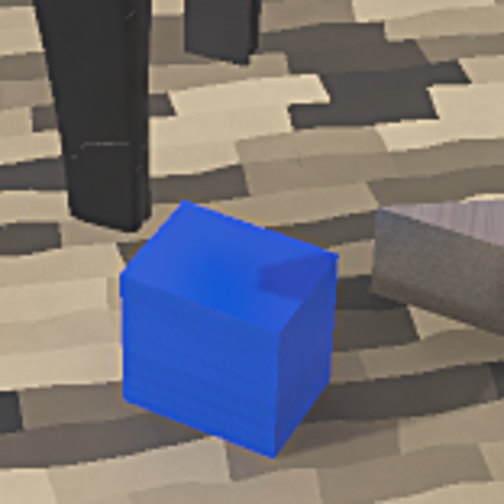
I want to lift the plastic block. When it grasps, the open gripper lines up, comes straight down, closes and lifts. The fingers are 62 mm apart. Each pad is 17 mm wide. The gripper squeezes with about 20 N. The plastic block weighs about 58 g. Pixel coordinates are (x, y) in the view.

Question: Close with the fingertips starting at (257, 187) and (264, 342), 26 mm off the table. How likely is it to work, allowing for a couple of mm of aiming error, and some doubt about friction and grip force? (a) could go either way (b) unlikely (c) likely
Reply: b
